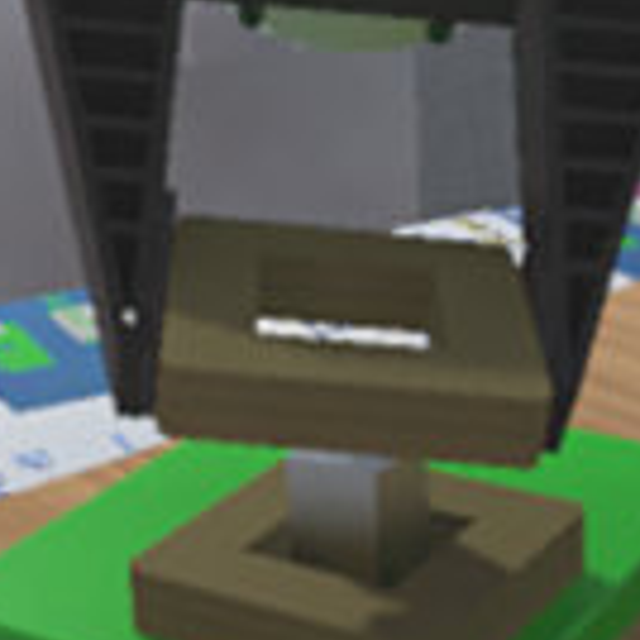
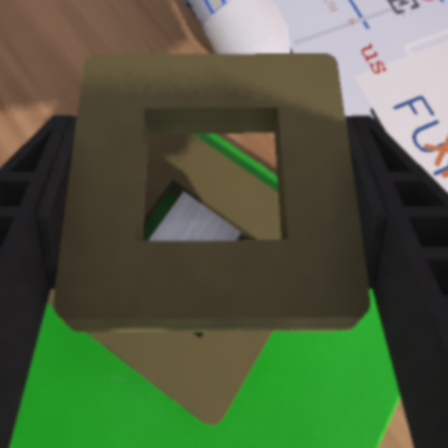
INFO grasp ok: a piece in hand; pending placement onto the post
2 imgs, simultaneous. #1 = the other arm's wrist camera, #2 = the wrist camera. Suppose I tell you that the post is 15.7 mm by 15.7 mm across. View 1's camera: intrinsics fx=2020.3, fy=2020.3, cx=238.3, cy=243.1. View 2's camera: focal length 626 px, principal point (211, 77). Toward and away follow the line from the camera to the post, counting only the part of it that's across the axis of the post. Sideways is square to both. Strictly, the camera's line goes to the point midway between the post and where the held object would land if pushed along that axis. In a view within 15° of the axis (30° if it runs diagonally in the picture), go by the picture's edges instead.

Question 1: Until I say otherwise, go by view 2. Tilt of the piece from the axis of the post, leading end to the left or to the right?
Right

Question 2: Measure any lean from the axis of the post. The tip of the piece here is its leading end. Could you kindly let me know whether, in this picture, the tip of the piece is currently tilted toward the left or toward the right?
The tip is tilted toward the right.

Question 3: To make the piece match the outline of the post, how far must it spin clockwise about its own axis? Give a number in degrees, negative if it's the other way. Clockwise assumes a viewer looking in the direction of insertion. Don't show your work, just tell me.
34

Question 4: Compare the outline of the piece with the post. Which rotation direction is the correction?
Clockwise

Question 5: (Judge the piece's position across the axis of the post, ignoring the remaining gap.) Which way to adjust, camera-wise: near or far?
Near.

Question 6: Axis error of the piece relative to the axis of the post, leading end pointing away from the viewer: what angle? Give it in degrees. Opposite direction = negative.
-2

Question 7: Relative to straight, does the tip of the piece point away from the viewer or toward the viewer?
toward
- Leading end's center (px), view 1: (341, 366)
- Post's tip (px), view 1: (357, 446)
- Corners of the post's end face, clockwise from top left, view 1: (286, 454), (340, 418), (427, 437), (374, 475)
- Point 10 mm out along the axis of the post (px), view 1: (355, 385)
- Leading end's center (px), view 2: (211, 192)
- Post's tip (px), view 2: (192, 240)
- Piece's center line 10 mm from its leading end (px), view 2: (211, 172)
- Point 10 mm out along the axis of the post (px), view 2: (198, 229)
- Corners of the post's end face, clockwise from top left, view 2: (183, 191), (241, 232), (202, 292), (142, 248)
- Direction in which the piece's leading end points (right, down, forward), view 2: [0.01, 0.54, 0.84]
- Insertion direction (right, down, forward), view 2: [-0.14, 0.46, 0.88]
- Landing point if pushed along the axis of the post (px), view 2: (202, 213)
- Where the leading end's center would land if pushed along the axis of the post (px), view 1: (345, 463)

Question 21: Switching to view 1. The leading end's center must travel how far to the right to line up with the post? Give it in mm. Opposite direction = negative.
1.9

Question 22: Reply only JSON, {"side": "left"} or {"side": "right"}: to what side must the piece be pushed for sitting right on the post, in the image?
{"side": "right"}
